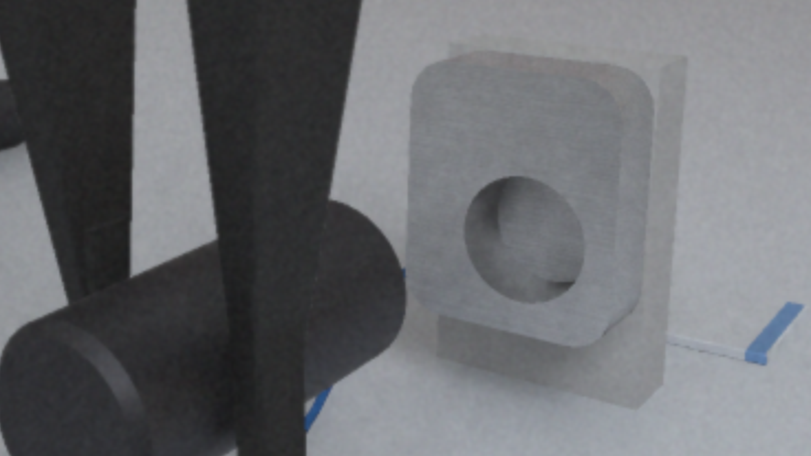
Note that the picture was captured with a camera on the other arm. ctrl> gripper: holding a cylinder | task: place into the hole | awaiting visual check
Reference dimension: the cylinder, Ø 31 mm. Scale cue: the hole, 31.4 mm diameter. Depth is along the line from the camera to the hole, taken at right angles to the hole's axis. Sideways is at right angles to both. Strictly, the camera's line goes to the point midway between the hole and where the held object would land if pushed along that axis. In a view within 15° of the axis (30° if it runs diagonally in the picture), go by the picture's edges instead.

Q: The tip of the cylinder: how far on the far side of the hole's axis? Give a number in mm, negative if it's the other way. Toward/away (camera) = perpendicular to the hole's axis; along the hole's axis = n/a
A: -13.3

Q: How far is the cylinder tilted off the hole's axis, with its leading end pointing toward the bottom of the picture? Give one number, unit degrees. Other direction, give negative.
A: -1.1

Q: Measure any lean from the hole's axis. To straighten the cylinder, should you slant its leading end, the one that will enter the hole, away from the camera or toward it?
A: away

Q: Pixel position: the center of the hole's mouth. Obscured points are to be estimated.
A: [522, 240]

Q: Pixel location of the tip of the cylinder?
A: [338, 278]

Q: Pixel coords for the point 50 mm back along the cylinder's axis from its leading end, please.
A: [159, 375]

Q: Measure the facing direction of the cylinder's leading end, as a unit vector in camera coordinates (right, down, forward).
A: [0.60, -0.19, 0.78]

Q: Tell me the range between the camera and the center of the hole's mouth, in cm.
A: 32.8 cm

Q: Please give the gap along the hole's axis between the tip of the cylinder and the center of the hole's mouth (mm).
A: 89.5 mm

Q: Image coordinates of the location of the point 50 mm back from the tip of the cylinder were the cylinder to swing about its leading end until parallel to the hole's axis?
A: [162, 365]

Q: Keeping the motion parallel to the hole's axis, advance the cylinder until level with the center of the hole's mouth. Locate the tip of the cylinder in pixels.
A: [543, 175]
